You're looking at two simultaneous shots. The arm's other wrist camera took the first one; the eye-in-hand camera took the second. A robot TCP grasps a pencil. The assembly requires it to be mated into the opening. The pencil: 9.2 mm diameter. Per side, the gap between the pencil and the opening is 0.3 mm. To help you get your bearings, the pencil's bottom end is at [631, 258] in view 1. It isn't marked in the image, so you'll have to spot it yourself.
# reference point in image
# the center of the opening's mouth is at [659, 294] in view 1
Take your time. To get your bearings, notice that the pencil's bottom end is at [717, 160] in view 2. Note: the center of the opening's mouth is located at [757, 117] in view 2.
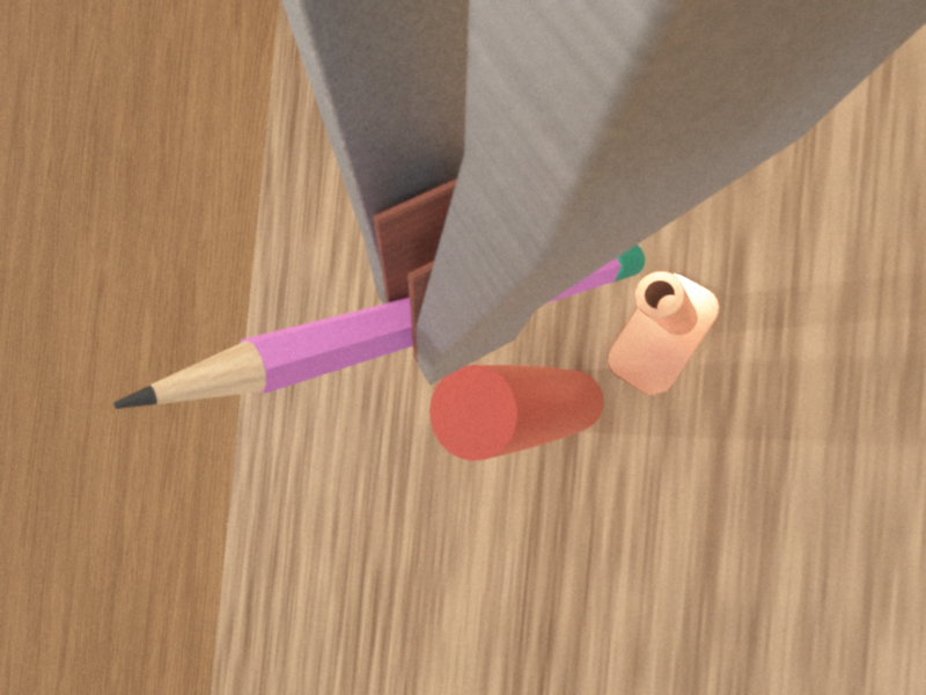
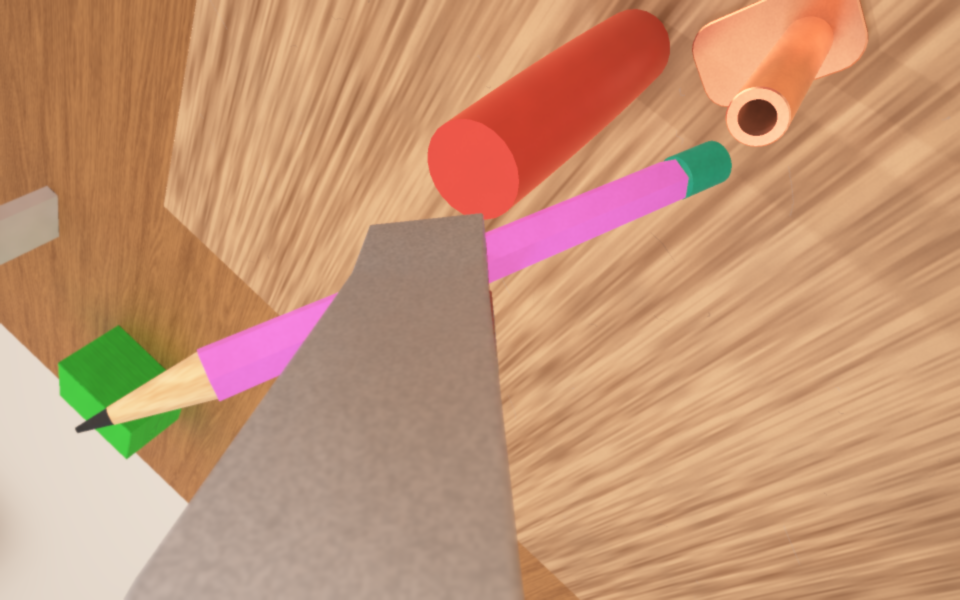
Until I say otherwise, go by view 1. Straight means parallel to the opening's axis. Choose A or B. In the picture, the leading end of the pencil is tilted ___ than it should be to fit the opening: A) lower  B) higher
B
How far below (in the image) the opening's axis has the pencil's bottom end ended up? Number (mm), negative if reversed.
-4
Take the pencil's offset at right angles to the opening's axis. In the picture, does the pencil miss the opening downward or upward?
It misses upward in the picture.
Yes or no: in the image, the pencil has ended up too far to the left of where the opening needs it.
Yes
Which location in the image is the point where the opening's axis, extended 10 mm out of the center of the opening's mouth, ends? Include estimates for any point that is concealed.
[655, 290]
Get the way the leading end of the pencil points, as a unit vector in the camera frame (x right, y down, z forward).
[0.71, -0.25, 0.66]
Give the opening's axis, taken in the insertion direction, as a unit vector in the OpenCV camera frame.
[0.41, 0.05, 0.91]
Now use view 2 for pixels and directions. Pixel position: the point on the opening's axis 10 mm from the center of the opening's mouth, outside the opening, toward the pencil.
[748, 131]
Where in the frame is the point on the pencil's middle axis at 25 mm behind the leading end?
[625, 199]
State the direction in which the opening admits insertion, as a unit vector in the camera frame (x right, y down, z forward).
[0.52, -0.53, 0.67]
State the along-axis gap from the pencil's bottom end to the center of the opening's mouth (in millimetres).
42
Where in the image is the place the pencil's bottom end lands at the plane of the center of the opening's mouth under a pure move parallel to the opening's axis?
[760, 98]
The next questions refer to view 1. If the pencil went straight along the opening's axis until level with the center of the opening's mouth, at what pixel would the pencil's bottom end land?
[650, 282]
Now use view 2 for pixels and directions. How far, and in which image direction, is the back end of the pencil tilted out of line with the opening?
28° to the left
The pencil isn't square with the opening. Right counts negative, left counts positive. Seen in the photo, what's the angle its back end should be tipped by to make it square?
-28°
